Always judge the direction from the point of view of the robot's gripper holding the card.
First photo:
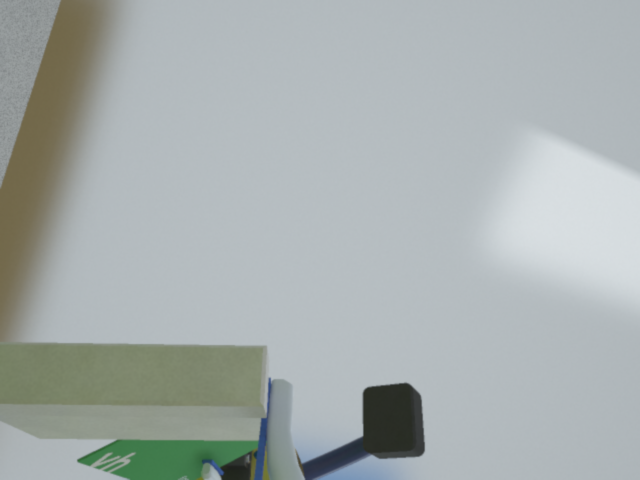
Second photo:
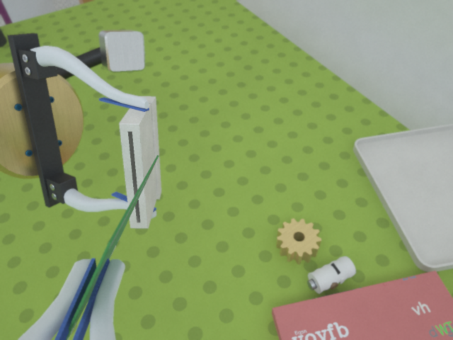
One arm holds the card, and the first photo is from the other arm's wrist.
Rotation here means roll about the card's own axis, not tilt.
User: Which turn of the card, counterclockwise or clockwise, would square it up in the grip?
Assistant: counterclockwise
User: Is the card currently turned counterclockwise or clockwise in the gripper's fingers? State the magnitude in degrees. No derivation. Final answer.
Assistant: clockwise, 26.0°
